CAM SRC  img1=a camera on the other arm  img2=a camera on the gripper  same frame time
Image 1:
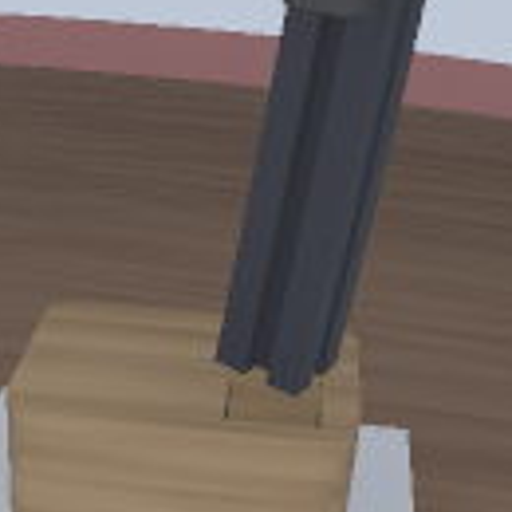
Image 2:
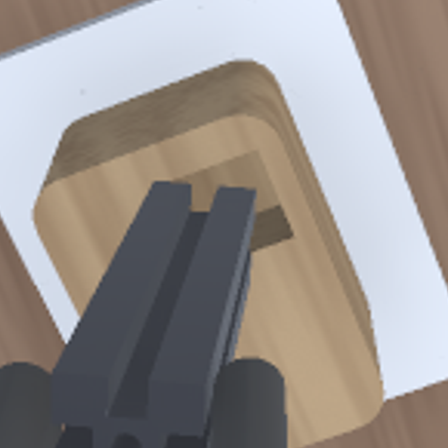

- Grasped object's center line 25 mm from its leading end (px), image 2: (187, 274)
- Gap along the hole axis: 0.0056 m
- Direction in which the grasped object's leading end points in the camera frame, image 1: [-0.16, 0.87, 0.47]
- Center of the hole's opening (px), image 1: (274, 398)
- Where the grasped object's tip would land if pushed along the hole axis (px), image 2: (203, 222)
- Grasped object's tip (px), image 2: (202, 233)
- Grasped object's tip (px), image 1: (276, 363)
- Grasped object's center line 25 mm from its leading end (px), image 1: (300, 259)
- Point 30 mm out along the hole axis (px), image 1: (286, 272)
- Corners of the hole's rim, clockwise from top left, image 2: (161, 184), (257, 149), (294, 236), (201, 270)

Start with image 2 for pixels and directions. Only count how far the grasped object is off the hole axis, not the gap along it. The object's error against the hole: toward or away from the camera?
Away

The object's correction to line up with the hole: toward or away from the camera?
Toward

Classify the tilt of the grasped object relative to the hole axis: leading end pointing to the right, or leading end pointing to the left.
Right

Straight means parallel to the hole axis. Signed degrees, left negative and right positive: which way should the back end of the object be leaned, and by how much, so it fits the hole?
+4°
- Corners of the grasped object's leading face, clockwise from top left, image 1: (214, 361), (258, 332), (335, 365), (295, 397)

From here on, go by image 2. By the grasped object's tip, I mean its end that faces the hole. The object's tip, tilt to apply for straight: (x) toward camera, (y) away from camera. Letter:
x

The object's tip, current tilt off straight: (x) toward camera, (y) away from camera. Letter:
y
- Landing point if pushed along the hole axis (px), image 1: (274, 385)
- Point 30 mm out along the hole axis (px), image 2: (225, 274)
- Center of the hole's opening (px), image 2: (229, 210)

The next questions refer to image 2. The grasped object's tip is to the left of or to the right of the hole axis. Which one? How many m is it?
0.0049 m left

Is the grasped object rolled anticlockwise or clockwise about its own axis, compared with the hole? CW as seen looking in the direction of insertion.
Clockwise

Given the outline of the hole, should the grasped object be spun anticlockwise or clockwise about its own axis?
Anticlockwise

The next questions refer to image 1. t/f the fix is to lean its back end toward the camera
true

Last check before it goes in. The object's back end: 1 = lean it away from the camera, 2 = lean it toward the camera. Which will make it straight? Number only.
2

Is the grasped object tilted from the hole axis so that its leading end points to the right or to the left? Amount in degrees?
7° left

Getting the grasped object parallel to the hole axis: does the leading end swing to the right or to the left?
Right
